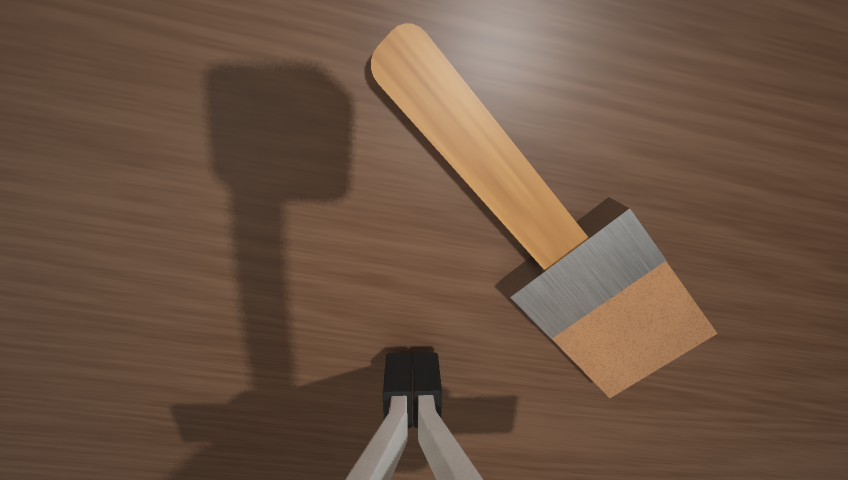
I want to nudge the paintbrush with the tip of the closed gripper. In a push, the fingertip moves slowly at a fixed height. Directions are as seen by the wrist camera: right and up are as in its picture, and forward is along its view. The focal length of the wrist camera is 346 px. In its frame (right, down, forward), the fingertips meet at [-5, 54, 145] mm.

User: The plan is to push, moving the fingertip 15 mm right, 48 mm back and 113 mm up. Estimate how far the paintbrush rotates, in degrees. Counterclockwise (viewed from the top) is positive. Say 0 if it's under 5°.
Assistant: -20
